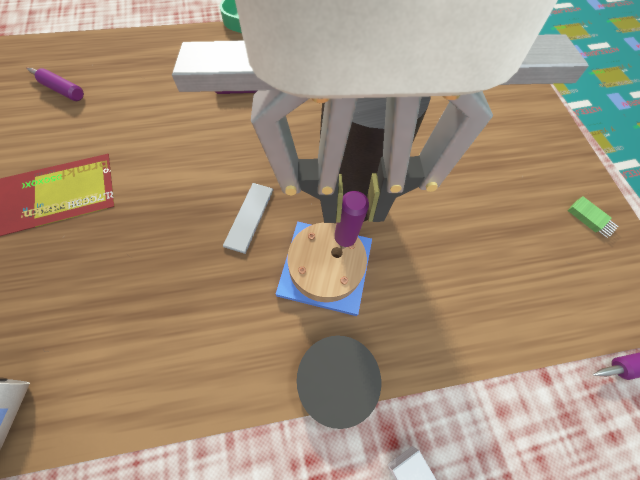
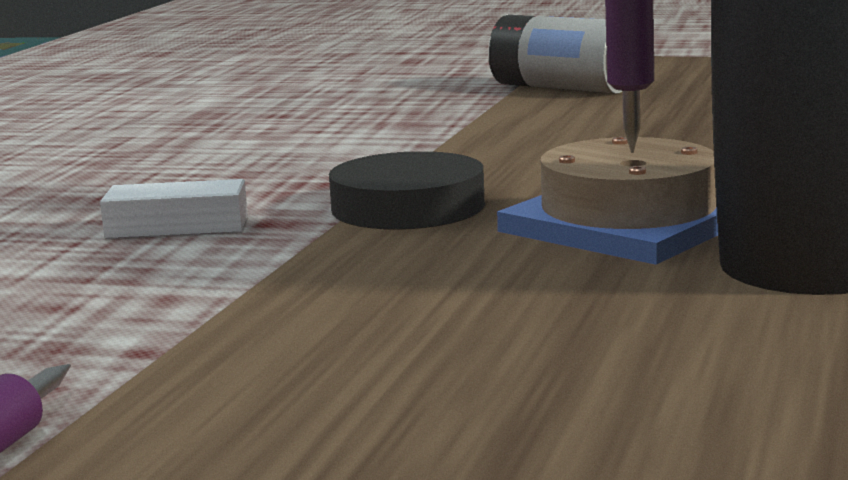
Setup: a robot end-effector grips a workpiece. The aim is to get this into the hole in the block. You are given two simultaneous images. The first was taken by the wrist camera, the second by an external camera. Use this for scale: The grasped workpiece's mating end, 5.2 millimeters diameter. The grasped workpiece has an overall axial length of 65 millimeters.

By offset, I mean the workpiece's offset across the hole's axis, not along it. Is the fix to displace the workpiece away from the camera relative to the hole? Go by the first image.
No

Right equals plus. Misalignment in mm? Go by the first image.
3 mm
